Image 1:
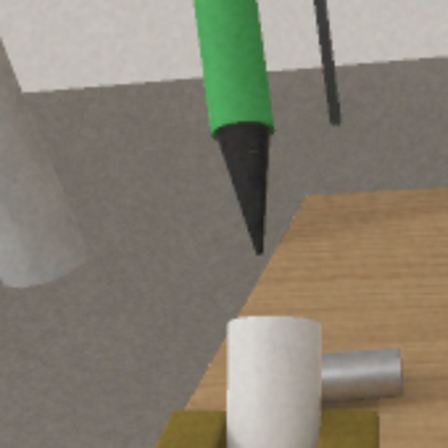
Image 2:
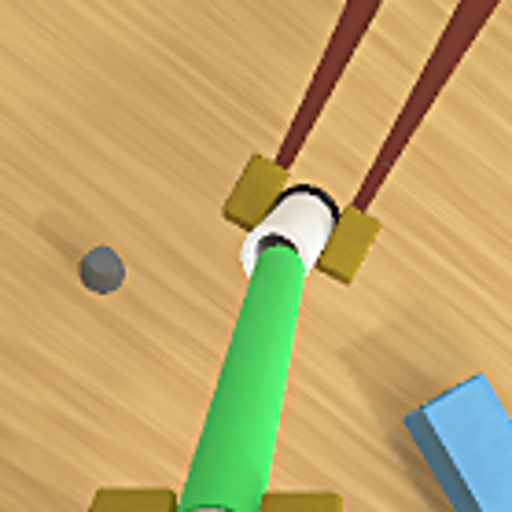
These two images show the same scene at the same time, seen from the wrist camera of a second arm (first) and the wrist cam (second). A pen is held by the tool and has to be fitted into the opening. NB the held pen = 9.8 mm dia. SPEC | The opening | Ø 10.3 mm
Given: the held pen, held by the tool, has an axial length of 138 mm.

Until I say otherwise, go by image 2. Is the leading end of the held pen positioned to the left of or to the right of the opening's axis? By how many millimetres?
right, 5 mm

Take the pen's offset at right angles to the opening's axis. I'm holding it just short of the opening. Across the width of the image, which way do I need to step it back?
To the left.

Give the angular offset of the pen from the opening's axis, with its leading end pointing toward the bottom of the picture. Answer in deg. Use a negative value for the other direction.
0

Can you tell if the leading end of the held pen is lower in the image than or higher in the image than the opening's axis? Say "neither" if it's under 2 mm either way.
higher

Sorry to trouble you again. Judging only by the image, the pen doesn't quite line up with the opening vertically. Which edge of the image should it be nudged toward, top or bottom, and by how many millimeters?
Bottom, 6 mm
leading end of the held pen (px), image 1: (259, 254)
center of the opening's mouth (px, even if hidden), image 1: (275, 324)
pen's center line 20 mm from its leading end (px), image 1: (242, 126)
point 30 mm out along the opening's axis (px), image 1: (277, 145)
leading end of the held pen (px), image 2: (286, 244)
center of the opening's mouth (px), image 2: (274, 258)
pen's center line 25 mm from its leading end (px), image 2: (277, 280)
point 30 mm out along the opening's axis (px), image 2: (239, 300)
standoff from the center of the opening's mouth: 10 mm
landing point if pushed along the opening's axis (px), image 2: (295, 232)
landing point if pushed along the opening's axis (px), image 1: (258, 315)
